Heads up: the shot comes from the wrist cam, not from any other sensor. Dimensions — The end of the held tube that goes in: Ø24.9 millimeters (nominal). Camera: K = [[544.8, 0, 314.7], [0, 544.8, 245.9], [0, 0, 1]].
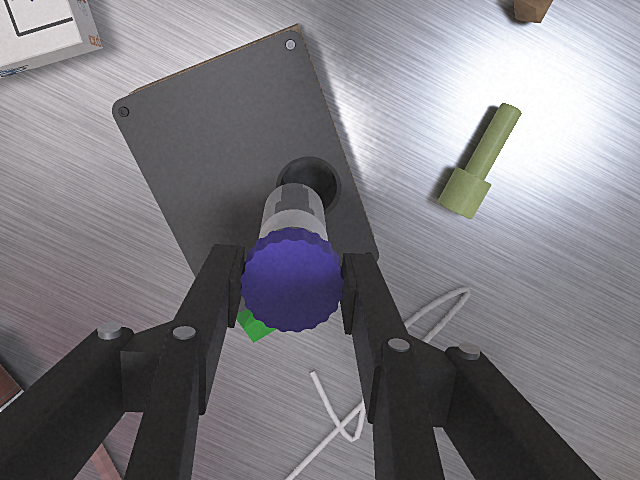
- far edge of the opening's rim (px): (309, 215)
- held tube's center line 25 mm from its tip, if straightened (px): (293, 231)
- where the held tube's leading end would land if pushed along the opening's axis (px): (294, 194)
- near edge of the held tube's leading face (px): (293, 185)
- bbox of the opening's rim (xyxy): [280, 160, 337, 215]
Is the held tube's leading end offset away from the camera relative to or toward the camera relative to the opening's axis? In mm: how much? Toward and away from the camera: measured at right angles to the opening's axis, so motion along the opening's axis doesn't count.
2 mm away
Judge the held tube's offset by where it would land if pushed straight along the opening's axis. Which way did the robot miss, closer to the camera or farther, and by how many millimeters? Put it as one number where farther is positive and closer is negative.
+2 mm
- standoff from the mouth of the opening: 25 mm
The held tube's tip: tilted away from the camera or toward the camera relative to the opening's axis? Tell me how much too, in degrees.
0 degrees
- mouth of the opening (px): (308, 188)
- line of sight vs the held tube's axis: 18 degrees
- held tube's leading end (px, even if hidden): (293, 211)
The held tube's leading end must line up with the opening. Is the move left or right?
right
